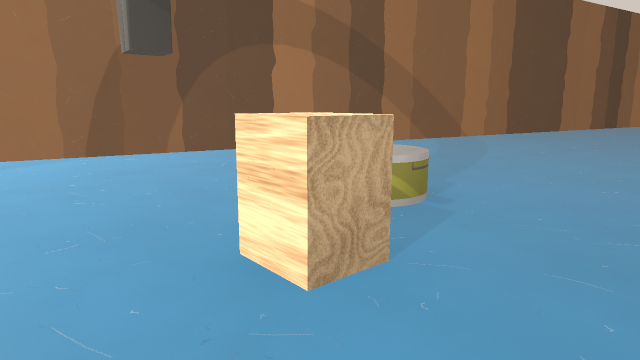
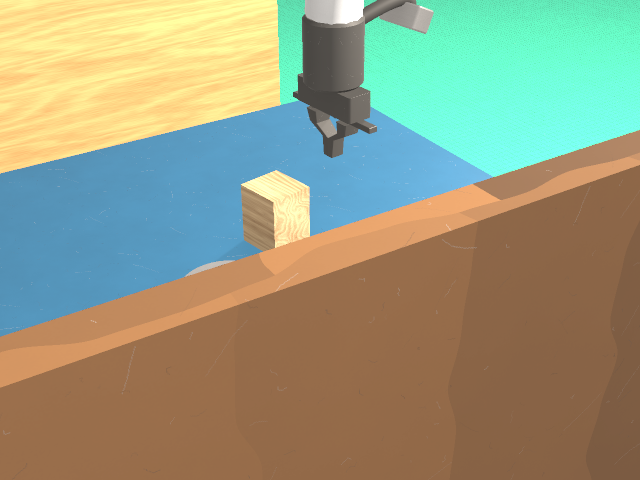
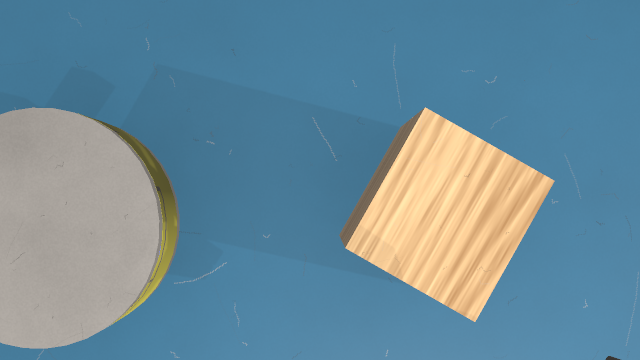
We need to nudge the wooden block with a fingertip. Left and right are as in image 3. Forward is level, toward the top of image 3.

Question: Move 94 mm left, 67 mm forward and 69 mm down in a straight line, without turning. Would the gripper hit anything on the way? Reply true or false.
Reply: true
